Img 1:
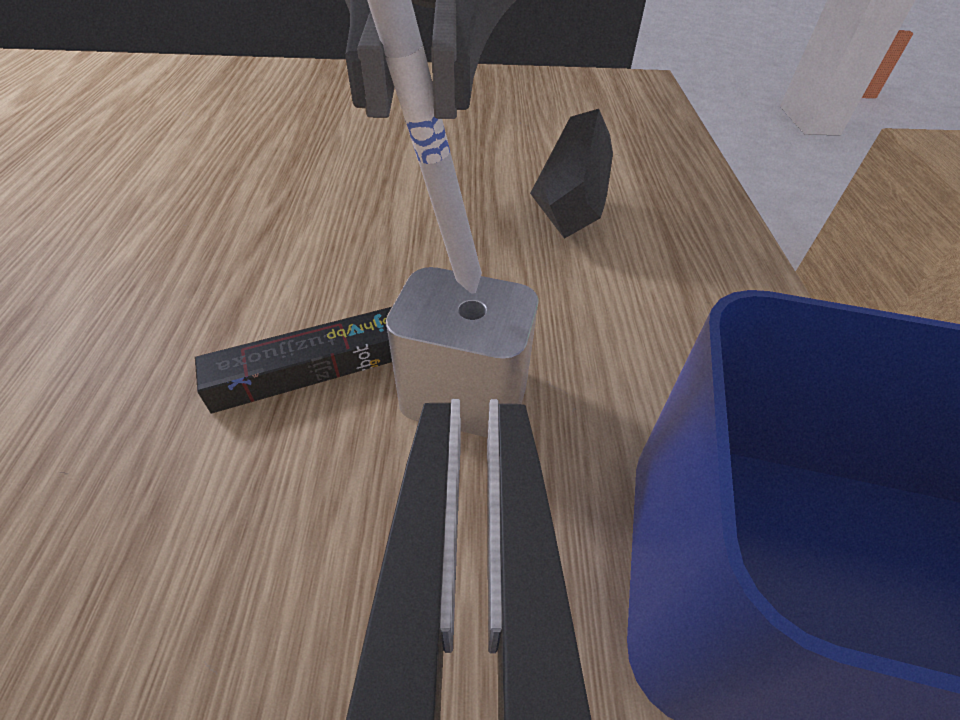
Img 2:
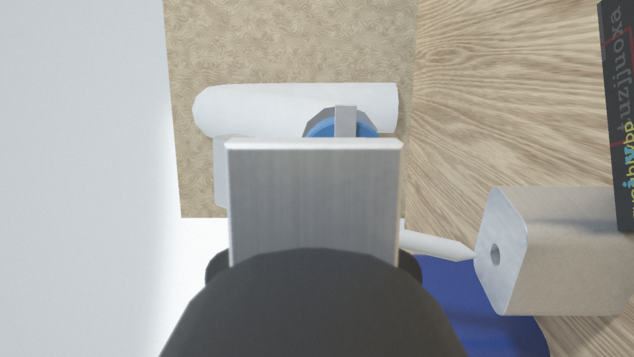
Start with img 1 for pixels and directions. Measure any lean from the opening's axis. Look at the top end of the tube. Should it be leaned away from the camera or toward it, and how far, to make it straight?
Away from the camera, 4 degrees
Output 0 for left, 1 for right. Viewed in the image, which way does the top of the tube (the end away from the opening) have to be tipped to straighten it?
1
